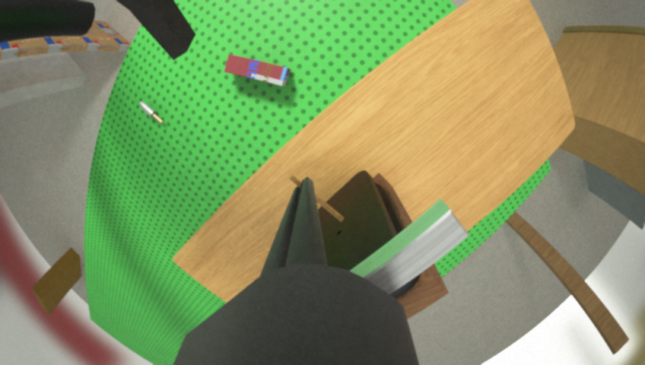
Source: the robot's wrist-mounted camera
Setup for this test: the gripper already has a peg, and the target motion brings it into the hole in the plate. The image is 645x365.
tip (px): [342, 219]
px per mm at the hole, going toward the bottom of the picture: 1.3

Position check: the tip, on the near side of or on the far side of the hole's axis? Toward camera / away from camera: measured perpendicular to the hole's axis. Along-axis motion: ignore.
near side
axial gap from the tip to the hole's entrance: 6.7 mm
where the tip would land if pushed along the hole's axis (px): [348, 224]
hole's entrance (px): [339, 232]

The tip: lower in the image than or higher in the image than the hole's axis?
higher

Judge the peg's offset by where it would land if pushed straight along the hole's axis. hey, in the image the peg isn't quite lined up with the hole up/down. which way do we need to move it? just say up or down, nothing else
down
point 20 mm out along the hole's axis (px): [320, 217]
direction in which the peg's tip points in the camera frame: [0.73, 0.63, 0.27]
